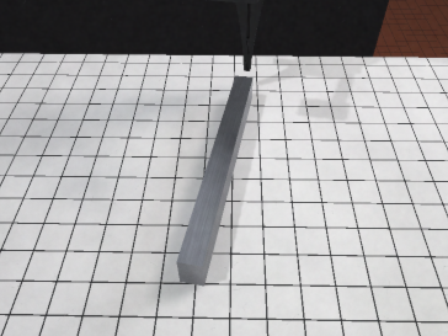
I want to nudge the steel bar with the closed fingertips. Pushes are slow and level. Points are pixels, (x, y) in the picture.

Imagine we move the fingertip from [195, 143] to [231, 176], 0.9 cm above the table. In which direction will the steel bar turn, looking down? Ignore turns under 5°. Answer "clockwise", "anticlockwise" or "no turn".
no turn
